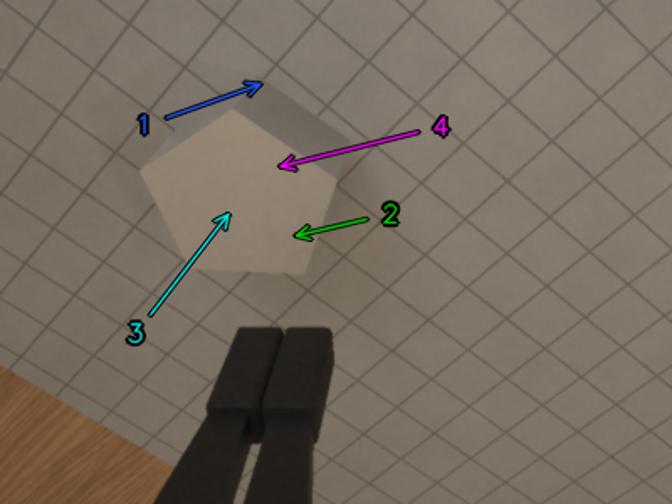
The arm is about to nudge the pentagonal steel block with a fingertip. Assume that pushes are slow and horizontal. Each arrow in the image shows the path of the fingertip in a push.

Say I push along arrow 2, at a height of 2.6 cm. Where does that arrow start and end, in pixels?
From (366, 219) to (296, 235)

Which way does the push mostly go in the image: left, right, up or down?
left

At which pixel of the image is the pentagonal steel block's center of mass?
(253, 181)

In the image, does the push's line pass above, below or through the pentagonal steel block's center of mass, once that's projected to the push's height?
Below it

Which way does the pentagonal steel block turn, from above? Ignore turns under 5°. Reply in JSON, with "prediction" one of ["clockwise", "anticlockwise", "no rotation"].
{"prediction": "clockwise"}
